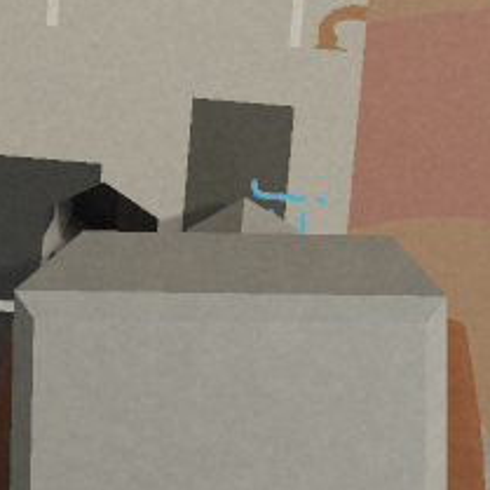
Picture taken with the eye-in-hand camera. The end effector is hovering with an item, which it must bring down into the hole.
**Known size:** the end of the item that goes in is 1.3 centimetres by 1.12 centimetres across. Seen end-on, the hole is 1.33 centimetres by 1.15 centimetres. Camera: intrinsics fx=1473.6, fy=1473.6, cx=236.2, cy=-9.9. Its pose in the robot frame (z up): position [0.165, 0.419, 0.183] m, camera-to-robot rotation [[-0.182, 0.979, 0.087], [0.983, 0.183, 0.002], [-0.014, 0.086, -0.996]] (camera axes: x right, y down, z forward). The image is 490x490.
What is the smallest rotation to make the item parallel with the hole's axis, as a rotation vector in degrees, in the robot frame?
[-1, 8, 0]
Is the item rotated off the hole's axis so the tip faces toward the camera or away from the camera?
away
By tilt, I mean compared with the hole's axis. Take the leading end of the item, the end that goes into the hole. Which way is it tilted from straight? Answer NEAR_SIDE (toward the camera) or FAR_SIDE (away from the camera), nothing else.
FAR_SIDE
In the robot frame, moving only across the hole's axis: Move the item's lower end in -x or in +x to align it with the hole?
+x
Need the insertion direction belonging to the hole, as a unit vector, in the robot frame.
[0.00, 0.00, -1.00]
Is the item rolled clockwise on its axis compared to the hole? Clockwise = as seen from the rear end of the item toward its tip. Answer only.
no
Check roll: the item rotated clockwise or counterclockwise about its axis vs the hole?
counterclockwise
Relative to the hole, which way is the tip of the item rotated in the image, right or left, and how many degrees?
Right, 1.8 degrees
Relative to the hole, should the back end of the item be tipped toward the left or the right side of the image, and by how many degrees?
Toward the right side, 1.8 degrees
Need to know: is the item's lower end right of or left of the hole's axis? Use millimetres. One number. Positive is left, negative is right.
-14.6
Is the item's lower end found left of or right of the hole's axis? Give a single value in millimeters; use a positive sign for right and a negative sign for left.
14.6
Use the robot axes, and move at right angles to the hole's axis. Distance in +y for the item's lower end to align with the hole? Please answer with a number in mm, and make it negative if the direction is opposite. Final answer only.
-14.7
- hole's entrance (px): (99, 245)
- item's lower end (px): (243, 262)
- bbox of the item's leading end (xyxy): [187, 200, 300, 324]
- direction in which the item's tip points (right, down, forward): [0.01, 0.06, 1.00]
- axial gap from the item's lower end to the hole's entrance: 3.6 mm
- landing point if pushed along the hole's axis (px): (244, 252)
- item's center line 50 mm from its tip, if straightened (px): (236, 468)
